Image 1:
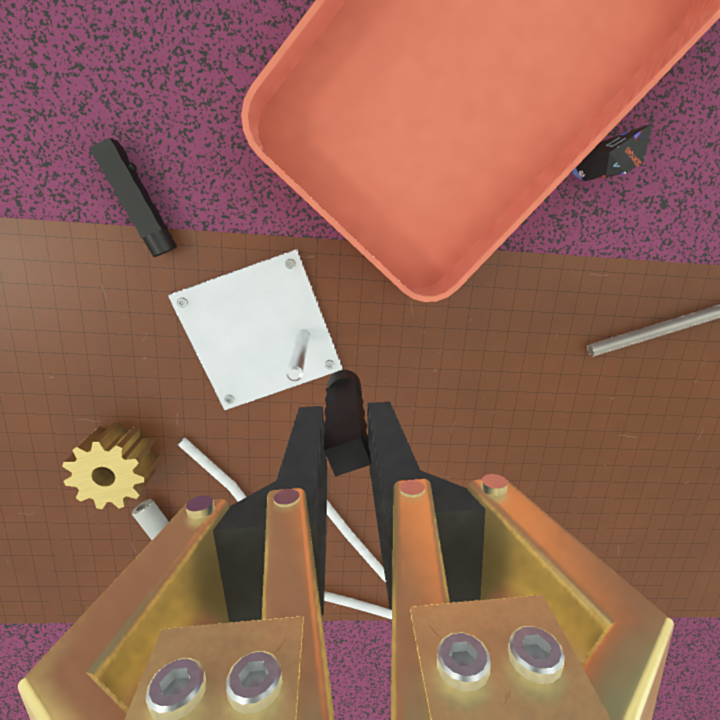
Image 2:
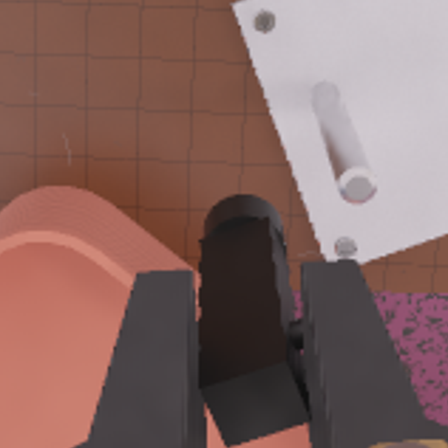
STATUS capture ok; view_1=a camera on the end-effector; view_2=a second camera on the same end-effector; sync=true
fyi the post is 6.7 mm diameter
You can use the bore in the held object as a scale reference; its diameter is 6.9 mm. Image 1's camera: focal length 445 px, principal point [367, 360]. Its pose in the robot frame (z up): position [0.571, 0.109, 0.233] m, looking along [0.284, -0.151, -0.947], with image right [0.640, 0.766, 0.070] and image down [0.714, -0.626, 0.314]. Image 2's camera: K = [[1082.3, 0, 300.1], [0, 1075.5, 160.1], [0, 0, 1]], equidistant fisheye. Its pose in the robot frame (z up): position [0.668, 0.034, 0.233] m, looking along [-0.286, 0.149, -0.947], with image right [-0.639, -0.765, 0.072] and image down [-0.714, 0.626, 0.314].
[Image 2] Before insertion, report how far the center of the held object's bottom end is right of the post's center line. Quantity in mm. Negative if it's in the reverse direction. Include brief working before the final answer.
Leading end at [243, 230], post at [358, 188]
Gap along the axis ≈ 15.2 mm
Pushed straight on, it lands at [241, 196]
Its miss has a component of 116.9 px left
Scale that way ≈ 6.02 px/mm
Offset = 116.9 / 6.02 = 19.4 mm
=> -19.4
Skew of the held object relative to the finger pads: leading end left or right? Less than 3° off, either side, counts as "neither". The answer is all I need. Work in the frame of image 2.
neither
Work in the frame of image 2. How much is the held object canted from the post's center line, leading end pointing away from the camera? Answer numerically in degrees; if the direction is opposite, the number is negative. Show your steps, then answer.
If it were straight, the held object would be seen about 22° from end-on
It's seen about 22° from end-on
Its rear end leans 22 - 22 = 0°
=> 0
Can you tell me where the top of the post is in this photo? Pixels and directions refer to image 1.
[294, 374]
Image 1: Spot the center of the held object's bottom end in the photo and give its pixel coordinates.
[344, 384]
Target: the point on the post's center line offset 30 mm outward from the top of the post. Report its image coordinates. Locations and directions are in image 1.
[286, 405]
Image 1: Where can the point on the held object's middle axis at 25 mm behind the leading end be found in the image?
[345, 413]
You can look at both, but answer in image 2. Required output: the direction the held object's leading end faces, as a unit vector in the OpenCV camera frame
[-0.08, -0.31, 0.95]
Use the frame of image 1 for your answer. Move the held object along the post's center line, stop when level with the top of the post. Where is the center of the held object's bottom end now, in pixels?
[343, 371]
